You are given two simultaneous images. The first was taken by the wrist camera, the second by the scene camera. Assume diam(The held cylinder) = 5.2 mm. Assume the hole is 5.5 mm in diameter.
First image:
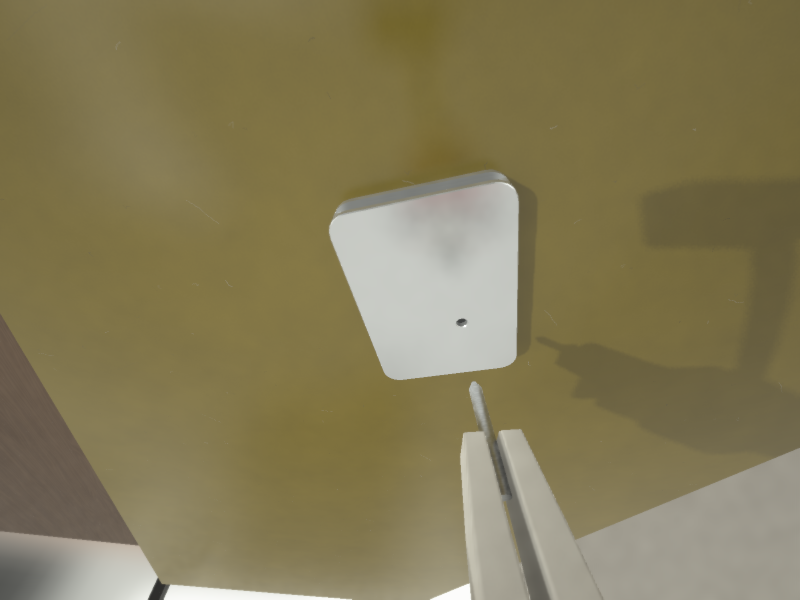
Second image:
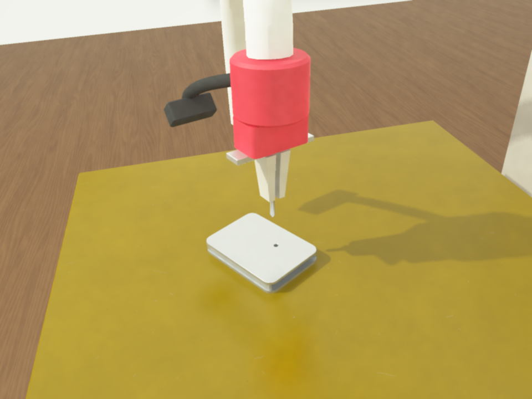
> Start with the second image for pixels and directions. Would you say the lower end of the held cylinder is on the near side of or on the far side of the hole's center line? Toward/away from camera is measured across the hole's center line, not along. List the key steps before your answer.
The second image: leading end at [272, 216], hole at [276, 245]
The first image: leading end at [473, 382], hole at [461, 323]
Let g be the gap along the axis, d the offset away from the second image's camera, and s the offset to the right in the second image
s ≈ -1.7 mm
In the second image it looks 30.7 mm out along the axis: 0.78 g + 0.63 d = 30.7
In the first image it looks 24.9 mm out along the axis: 0.7 g - 0.5 d + 0.51 s = 24.9
Solving: g = 38.0 mm, d = 1.7 mm
Final answer: Far side
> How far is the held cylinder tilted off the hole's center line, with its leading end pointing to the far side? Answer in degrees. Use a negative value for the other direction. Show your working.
Leading end at [272, 216]
10 mm back along its center line: [272, 208]
If it were straight, that would be at [272, 208]
The difference has a component of 0.2 px to the far side
At about 0.53 px/mm, that's 0.2 / 0.53 = 0.4 mm
Its rear end leans asin(0.4 / 10) = 2° that way, so its leading end points to the near side
Final answer: -2
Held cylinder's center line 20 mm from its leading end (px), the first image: [485, 428]
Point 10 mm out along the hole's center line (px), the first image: [464, 337]
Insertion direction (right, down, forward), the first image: [0.02, -0.63, 0.78]
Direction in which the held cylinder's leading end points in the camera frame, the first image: [-0.03, -0.62, 0.79]
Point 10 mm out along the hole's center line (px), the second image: [275, 237]
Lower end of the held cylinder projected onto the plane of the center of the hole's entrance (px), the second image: [274, 244]
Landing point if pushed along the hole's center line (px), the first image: [461, 319]
